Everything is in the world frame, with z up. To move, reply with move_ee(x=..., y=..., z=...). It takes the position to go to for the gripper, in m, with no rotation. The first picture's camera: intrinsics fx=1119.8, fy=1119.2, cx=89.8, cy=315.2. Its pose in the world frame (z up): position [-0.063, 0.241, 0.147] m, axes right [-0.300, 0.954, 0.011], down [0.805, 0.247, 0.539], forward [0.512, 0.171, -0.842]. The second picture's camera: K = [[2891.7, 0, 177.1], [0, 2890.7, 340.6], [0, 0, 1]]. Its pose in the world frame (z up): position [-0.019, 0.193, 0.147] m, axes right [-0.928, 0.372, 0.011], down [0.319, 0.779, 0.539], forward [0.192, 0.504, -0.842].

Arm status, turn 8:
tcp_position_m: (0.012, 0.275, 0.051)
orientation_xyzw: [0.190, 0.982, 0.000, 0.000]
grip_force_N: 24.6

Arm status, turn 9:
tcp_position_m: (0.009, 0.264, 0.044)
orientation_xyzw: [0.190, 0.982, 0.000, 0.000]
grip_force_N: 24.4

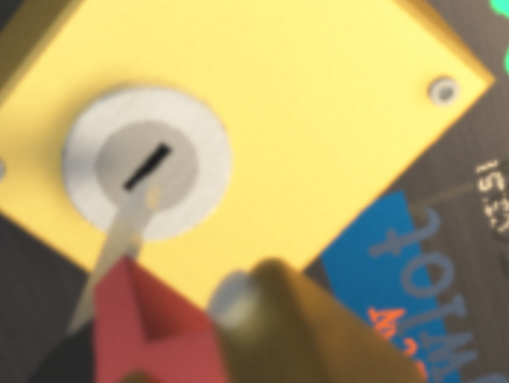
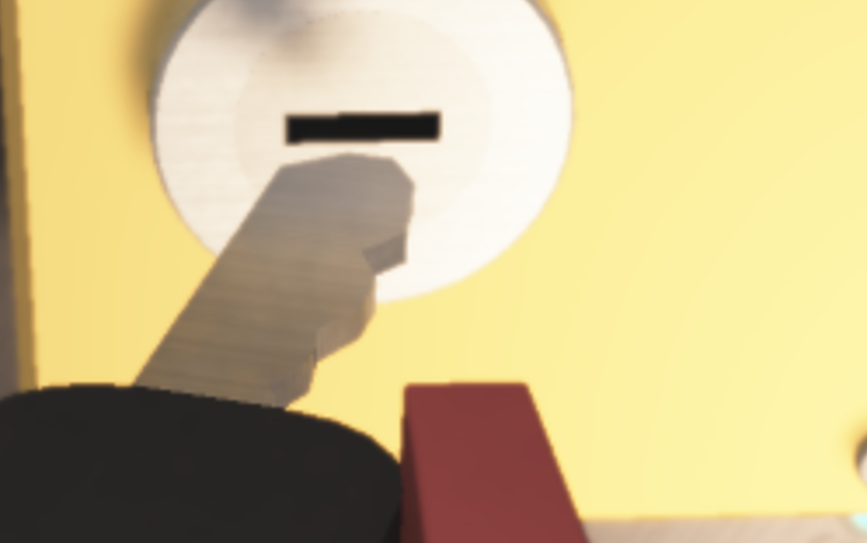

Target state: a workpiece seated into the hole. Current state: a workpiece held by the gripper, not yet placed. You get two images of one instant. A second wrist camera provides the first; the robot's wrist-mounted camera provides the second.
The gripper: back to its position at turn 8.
move_ee(x=0.012, y=0.275, z=0.051)
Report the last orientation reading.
[0.190, 0.982, 0.000, 0.000]
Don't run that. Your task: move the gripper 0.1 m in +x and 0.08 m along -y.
move_ee(x=0.109, y=0.184, z=0.044)
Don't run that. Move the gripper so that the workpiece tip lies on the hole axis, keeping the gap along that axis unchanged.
move_ee(x=0.009, y=0.265, z=0.044)
